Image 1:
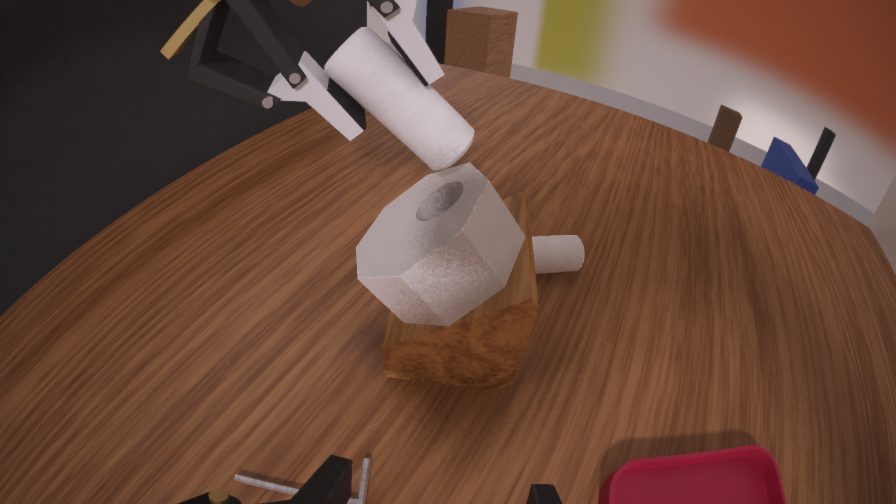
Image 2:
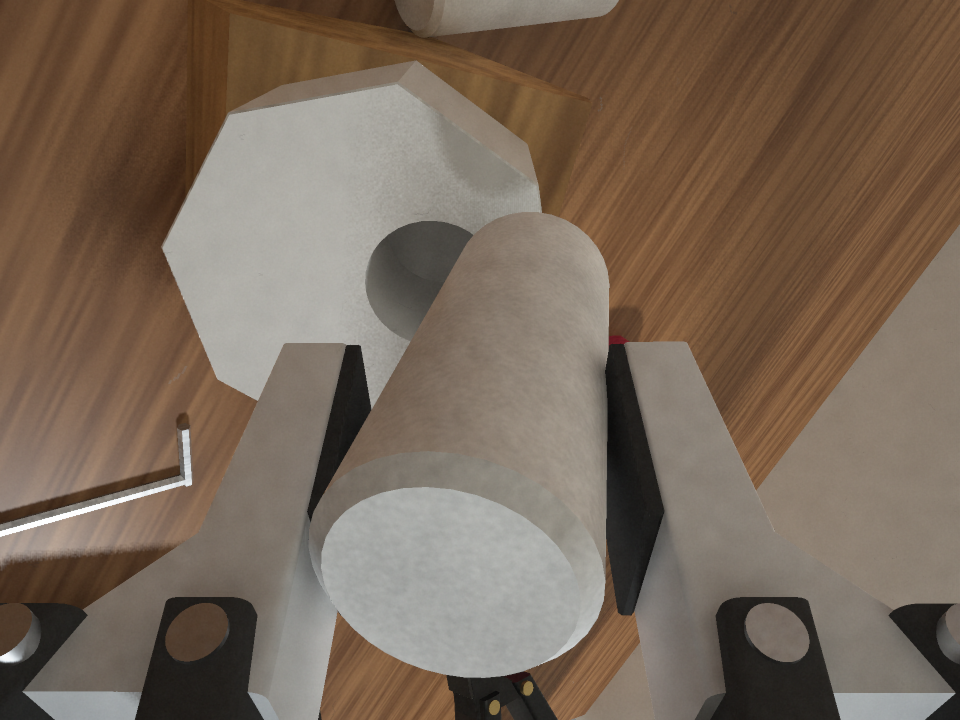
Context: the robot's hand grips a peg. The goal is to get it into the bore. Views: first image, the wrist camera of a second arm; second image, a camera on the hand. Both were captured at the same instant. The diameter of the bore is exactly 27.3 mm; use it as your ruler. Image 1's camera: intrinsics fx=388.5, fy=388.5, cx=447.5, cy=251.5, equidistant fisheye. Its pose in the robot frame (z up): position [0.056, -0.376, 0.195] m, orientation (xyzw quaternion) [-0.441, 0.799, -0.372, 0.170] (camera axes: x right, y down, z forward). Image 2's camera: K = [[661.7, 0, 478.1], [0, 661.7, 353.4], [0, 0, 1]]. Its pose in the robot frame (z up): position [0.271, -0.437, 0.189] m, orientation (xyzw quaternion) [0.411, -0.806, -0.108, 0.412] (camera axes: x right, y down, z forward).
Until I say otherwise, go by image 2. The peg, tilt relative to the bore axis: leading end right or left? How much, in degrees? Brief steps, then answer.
Leading end at (531, 282)
50 mm back along its center line: (485, 452)
If it were straight, that would be at (560, 459)
The difference has a component of 74.9 px left
At about 8.88 px/mm, that's 74.9 / 8.88 = 8.4 mm
Its tail end leans asin(8.4 / 50) = 10° that way, so its leading end points right
Final answer: 10 degrees right
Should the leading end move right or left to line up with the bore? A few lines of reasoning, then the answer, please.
Leading end at (531, 282), bore at (432, 286)
Gap along the axis ≈ 13.9 mm
Pushed straight in, it lands at (527, 254)
Its miss has a component of 94.2 px right
Scale that way ≈ 5.03 px/mm
Offset = 94.2 / 5.03 = 18.7 mm
Final answer: Left
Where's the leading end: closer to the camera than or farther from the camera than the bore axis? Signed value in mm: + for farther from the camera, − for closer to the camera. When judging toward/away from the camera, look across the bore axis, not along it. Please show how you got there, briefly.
Image 2: leading end at (531, 282), bore at (432, 286)
Image 1: leading end at (455, 151), bore at (439, 200)
Let g be the gap along the axis, d the offset away from image 2's camera, and s the offset to the right in image 2
s ≈ 18.7 mm
In image 2 it looks -3.6 mm out along the axis: 0.41 g + 0.9 d - 0.16 s = -3.6
In image 1 it looks 13.7 mm out along the axis: 0.91 g - 0.4 d - 0.09 s = 13.7
Solving: g = 13.8 mm, d = -7.0 mm
Final answer: -7.0
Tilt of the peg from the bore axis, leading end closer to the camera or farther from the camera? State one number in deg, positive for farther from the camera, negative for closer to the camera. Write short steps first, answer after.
If it were straight, the peg would be seen about 24° from end-on
It's seen about 23° from end-on
Its tail end leans 24 - 23 = 1° closer to the camera, so its leading end points farther from the camera
Final answer: 1
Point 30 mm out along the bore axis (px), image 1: (401, 152)
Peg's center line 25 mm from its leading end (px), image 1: (417, 114)
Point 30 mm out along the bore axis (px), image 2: (420, 360)
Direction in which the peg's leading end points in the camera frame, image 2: [0.18, -0.48, 0.86]
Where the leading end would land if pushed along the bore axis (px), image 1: (470, 173)
